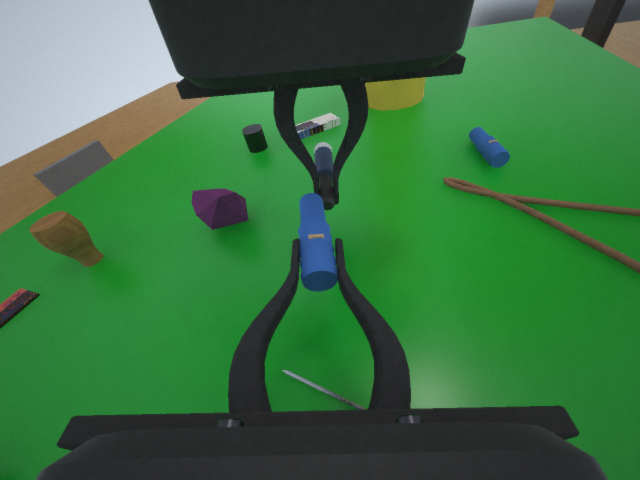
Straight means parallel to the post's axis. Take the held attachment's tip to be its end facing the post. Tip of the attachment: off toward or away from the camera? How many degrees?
Toward, 2°

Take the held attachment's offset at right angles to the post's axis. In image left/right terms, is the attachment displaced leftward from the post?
Yes

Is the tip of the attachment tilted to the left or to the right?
The tip is tilted to the left.

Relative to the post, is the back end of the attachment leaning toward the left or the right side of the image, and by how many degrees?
Toward the right side, 4 degrees

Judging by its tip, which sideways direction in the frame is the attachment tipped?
Left

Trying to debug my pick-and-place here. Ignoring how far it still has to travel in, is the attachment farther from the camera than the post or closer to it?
Closer

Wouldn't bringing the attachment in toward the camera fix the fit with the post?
No

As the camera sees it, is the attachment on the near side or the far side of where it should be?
the near side
